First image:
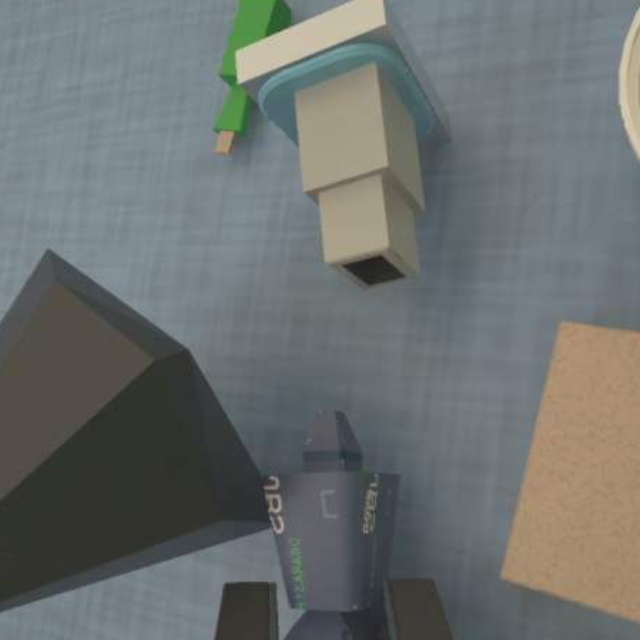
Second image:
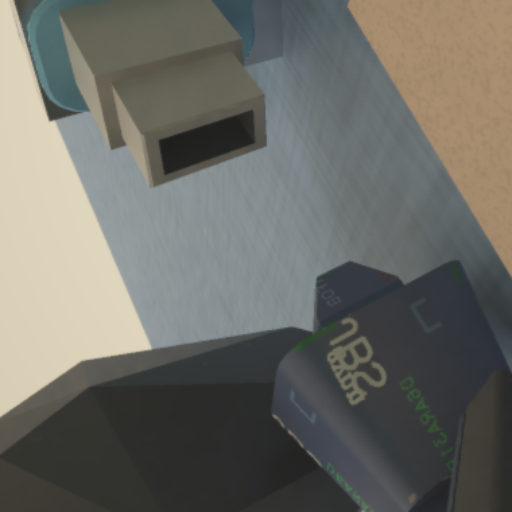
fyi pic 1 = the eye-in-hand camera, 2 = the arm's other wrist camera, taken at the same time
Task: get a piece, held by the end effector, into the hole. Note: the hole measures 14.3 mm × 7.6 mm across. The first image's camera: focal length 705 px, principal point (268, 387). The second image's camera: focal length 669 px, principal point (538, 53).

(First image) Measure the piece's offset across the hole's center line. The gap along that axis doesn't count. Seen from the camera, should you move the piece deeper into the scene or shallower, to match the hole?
Shallower
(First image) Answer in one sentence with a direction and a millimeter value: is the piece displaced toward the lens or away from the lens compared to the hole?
It is displaced 13.7 mm away from the lens.
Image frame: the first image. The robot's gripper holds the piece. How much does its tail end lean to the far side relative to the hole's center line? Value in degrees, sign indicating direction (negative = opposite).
1
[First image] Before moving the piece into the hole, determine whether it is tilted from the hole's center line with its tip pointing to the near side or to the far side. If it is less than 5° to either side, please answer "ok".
ok
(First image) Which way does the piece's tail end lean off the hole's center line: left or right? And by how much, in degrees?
left, 3°
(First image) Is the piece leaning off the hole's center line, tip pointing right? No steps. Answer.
yes
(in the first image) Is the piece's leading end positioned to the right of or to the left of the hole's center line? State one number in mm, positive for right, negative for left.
-10.7
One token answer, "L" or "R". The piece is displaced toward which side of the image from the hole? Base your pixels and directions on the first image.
L
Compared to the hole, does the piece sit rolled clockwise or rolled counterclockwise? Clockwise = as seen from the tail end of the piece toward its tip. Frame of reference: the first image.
clockwise
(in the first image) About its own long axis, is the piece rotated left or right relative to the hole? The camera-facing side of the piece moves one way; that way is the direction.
right
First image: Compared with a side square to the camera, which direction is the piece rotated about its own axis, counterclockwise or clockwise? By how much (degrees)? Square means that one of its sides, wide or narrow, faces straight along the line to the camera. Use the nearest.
counterclockwise, 19°
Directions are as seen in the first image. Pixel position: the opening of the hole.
(374, 271)
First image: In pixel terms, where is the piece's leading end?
(331, 411)
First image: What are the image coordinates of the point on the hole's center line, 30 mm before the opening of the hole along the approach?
(392, 433)
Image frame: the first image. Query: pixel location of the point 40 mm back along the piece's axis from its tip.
(340, 621)
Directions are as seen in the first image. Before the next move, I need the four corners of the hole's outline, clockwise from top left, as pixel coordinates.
(340, 265), (381, 254), (406, 277), (368, 285)
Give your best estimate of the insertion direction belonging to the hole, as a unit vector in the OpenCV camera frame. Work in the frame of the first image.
[-0.07, -0.98, 0.19]
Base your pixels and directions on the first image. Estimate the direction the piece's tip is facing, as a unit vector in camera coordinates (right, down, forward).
[-0.02, -0.99, 0.16]
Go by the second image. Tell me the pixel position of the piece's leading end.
(332, 274)
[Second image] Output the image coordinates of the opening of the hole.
(209, 141)
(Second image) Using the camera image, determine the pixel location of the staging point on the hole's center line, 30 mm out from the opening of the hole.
(298, 276)
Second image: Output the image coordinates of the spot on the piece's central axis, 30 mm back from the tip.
(438, 433)
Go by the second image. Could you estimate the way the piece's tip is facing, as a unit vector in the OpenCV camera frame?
[-0.65, -0.59, 0.49]
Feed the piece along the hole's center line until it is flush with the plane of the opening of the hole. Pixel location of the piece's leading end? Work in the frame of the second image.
(269, 183)
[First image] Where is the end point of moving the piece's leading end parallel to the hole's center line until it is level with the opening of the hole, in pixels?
(321, 300)
